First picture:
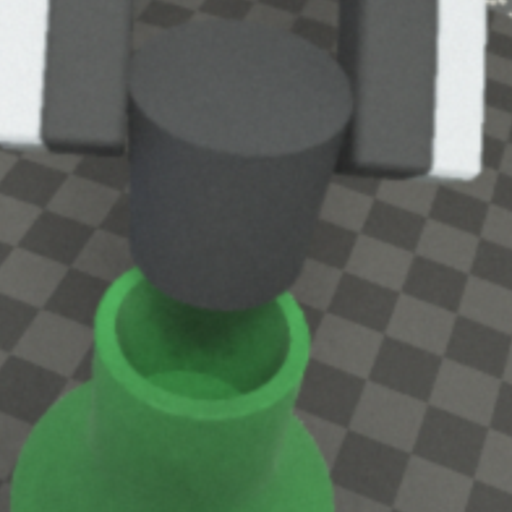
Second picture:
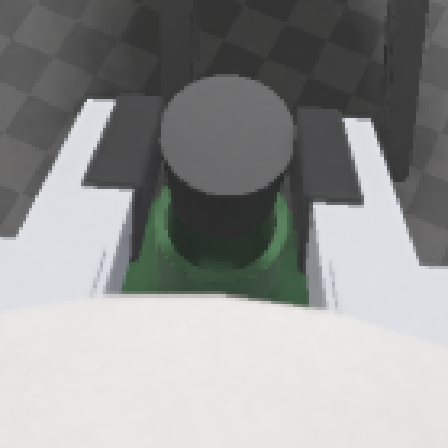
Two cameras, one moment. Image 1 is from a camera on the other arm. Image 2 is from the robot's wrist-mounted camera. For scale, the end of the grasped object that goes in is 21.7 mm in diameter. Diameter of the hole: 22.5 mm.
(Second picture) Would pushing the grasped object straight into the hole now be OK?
Yes. It's lined up and straight, so slide it straight in.
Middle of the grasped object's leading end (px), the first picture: [217, 243]
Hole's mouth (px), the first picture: [203, 328]
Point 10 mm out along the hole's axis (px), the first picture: [212, 274]
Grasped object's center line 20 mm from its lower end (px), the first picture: [237, 106]
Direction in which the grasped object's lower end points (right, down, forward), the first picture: [0.00, 0.63, 0.78]
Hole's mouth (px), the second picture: [221, 219]
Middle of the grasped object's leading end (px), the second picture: [223, 187]
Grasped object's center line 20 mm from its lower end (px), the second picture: [227, 142]
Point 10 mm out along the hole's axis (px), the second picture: [222, 200]
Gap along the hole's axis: 16 mm
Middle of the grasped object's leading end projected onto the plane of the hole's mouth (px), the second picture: [221, 218]
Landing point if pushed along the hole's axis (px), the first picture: [203, 330]
